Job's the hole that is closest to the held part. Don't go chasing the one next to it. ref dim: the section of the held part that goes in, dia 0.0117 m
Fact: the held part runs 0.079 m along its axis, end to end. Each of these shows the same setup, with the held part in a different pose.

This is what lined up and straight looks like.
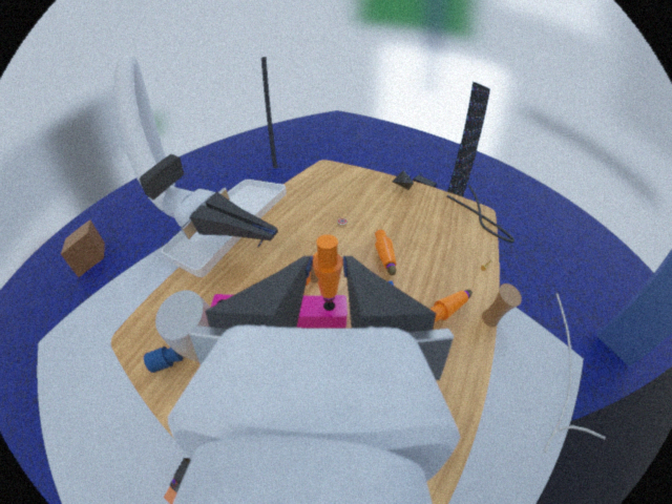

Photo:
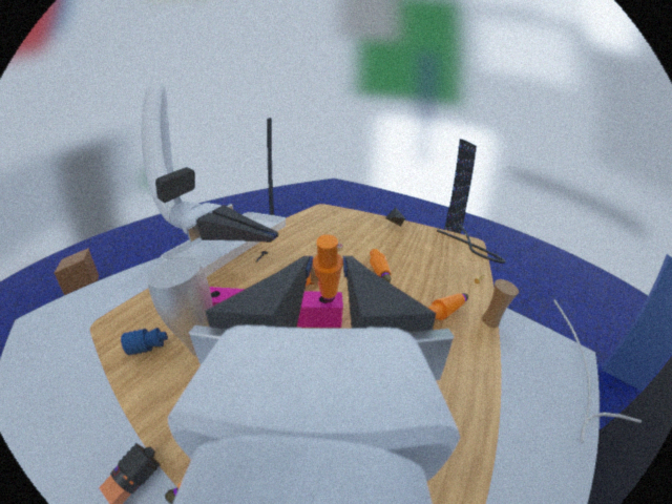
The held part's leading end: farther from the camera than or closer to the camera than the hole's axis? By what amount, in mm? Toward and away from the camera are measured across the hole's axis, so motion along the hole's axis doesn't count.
Closer, 3.5 mm

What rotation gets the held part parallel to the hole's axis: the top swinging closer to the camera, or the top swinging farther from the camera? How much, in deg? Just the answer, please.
Farther, 17.0°
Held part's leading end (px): [329, 300]
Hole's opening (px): [324, 299]
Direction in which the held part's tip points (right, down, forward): [0.00, 0.71, 0.71]

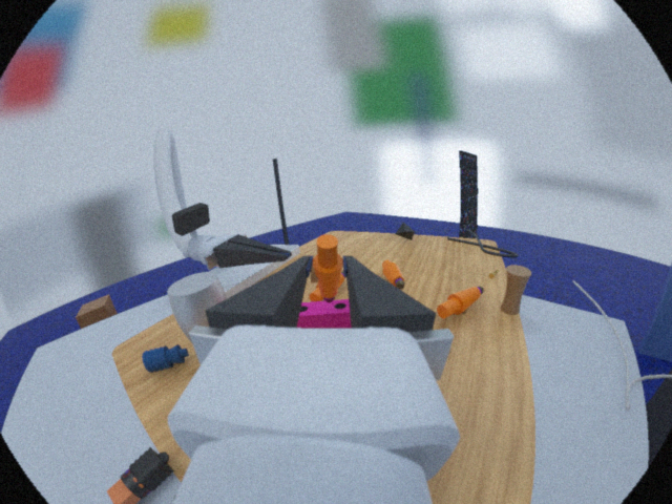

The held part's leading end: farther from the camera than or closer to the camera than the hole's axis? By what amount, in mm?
Closer, 4.7 mm

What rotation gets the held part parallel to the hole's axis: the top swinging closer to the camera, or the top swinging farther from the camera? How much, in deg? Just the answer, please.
Farther, 26.0°
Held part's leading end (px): [329, 300]
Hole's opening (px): [340, 306]
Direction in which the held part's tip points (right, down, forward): [0.00, 0.71, 0.71]

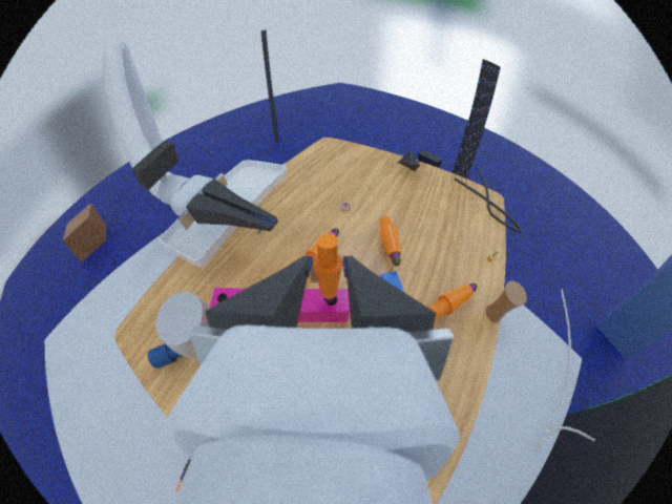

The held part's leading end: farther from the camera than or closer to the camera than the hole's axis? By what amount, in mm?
Closer, 1.4 mm

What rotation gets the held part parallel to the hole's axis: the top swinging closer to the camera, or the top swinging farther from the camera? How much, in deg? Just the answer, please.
Closer, 6.9°
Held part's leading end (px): [329, 300]
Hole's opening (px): [331, 300]
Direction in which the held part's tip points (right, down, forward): [0.00, 0.71, 0.71]
